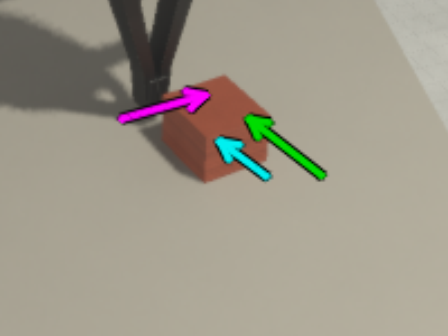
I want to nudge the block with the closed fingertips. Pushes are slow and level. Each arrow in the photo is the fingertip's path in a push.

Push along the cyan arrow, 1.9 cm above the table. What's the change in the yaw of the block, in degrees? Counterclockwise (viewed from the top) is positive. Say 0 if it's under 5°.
-7
